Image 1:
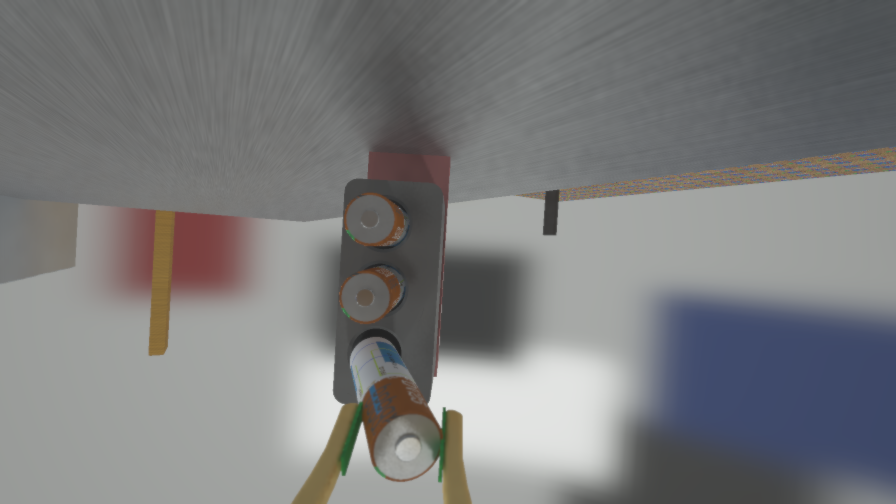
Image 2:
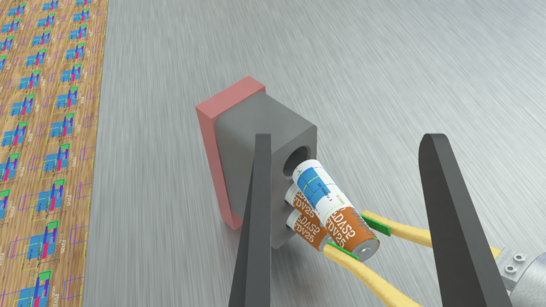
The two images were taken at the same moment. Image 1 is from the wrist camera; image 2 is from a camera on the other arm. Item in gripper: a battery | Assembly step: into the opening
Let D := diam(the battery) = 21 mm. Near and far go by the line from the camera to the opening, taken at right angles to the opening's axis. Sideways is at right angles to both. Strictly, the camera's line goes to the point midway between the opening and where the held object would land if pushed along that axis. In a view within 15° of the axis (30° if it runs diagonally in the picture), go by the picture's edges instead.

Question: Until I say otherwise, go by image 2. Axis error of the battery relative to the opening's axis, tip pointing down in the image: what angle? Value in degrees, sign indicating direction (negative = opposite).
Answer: -14

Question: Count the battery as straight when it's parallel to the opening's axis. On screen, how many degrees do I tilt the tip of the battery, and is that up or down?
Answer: 14°, down

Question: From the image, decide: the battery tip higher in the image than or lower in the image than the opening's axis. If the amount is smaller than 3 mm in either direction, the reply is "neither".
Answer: neither

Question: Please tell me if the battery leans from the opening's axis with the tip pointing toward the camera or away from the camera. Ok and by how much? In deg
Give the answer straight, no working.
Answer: Away, 14 degrees
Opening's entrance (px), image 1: [375, 354]
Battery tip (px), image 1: [374, 359]
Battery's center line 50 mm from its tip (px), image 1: [394, 413]
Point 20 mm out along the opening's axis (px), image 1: [366, 367]
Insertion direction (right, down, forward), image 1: [0.01, -0.01, 1.00]
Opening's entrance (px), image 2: [297, 162]
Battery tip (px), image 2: [306, 171]
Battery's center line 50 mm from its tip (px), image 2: [345, 225]
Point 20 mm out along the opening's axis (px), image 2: [318, 178]
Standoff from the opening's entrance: 9.8 mm
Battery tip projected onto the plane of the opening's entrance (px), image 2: [295, 163]
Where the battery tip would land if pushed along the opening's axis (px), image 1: [378, 353]
